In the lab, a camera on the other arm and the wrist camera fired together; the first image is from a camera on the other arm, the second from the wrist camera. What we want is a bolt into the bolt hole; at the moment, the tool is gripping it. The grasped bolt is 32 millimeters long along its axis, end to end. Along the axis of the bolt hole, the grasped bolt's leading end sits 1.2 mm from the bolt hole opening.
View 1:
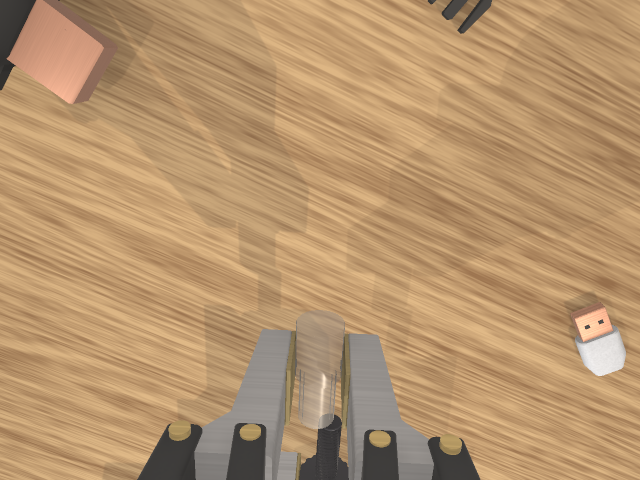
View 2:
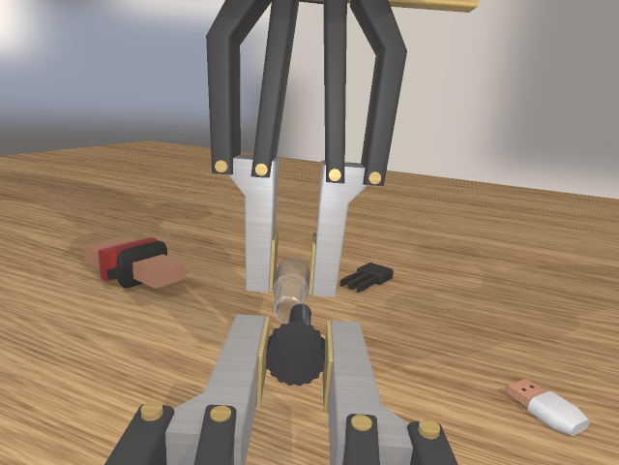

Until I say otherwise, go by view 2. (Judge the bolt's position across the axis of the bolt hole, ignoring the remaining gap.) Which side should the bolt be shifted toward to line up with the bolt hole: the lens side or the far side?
the far side
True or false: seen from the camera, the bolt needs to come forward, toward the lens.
False
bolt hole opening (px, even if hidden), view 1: (316,416)
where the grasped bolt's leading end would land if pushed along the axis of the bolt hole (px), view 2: (301,311)
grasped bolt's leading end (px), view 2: (300,312)
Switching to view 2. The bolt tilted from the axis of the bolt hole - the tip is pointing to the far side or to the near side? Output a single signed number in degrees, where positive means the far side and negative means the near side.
+1
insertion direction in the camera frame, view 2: [0.02, -0.33, 0.94]
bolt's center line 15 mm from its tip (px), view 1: (327,454)
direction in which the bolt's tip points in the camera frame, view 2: [0.04, -0.32, 0.95]
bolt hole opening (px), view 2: (288,311)
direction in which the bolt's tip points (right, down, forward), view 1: [0.06, -0.92, -0.39]
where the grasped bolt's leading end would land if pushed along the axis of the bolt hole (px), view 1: (330,418)
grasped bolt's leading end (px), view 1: (330,421)
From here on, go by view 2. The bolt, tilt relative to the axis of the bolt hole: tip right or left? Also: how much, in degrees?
1 degree right
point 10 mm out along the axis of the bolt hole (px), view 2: (286,324)
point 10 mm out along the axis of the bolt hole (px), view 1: (314,439)
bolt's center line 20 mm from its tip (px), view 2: (297,340)
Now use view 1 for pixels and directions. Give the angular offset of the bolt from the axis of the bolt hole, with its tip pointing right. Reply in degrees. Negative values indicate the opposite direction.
+1
